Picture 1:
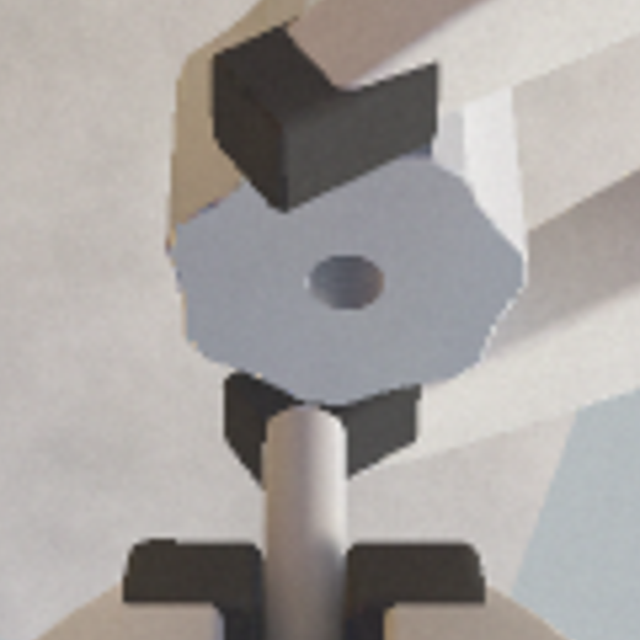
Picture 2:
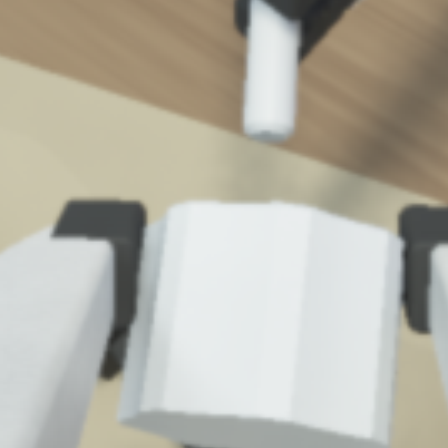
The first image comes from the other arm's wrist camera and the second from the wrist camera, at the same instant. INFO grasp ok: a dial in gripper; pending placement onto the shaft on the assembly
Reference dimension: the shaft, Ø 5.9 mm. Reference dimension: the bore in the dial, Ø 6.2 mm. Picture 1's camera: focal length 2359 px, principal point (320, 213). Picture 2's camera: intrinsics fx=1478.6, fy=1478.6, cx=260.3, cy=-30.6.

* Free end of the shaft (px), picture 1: (304, 423)
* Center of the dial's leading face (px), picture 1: (345, 283)
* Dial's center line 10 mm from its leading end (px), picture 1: (344, 199)
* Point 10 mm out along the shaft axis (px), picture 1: (304, 325)
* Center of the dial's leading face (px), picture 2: (278, 239)
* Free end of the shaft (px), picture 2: (268, 136)
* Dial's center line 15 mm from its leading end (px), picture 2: (262, 377)
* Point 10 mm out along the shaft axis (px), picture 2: (263, 221)
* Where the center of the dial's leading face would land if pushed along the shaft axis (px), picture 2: (284, 128)
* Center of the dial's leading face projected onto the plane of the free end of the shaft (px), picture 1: (347, 408)
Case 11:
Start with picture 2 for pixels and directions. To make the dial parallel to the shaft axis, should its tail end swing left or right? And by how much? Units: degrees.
3° right
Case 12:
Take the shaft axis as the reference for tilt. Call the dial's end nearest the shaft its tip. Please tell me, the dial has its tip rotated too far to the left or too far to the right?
Too far to the right.
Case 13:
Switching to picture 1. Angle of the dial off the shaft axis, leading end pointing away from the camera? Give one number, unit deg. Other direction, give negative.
-3
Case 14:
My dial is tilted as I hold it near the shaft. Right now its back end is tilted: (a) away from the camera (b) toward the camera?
a
